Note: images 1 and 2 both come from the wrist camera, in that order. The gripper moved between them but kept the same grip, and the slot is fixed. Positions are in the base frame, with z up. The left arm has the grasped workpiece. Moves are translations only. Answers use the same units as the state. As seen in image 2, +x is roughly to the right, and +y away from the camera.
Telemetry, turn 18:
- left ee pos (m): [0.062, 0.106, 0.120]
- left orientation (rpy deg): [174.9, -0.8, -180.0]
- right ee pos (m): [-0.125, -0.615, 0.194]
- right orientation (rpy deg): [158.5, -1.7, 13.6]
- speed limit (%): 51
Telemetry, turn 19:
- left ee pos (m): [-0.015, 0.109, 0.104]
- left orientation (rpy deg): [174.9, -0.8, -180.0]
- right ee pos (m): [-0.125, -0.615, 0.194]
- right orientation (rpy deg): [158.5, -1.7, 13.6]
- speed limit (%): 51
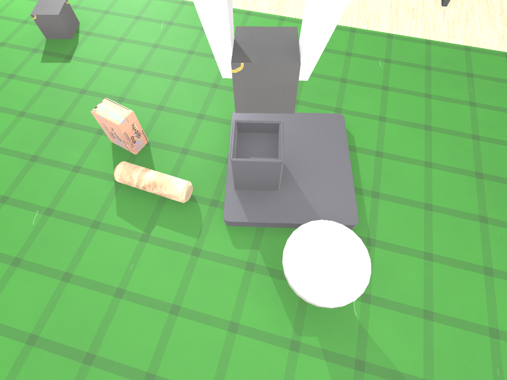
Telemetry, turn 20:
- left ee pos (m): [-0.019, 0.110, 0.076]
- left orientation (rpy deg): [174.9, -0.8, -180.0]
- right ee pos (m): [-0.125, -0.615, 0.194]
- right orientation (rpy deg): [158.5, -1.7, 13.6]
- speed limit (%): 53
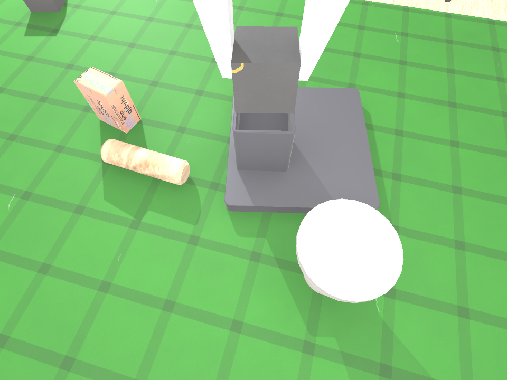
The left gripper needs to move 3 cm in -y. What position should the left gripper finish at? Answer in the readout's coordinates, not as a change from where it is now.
[-0.019, 0.080, 0.076]

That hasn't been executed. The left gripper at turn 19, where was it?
[-0.015, 0.109, 0.104]

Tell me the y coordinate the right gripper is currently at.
-0.615 m

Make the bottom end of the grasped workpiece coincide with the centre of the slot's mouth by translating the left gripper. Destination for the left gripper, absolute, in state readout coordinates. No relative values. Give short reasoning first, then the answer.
Now at [-0.019, 0.110, 0.076]
Move by [0.000, 0.008, -0.018]
x: -0.019 + 0.000 = -0.019
y: 0.110 + 0.008 = 0.118
z: 0.076 - 0.018 = 0.058
Answer: [-0.019, 0.118, 0.058]
